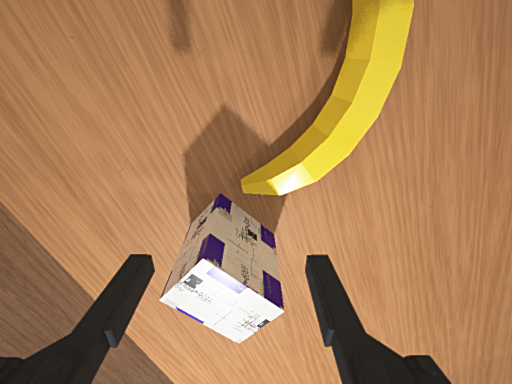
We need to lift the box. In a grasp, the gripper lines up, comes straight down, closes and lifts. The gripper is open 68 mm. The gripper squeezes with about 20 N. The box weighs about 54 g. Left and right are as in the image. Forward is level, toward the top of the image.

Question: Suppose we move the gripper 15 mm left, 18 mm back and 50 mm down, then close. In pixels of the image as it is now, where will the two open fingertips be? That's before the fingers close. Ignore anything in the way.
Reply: [163, 230] and [265, 231]

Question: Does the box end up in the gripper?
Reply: No

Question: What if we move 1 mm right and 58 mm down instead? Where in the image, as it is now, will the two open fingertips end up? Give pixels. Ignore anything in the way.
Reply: [187, 200] and [289, 200]

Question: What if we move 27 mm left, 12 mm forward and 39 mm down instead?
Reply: [127, 198] and [247, 199]

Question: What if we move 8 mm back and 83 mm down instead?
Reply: [195, 194] and [283, 194]

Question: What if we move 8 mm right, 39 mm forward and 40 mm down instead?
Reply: [183, 152] and [312, 153]
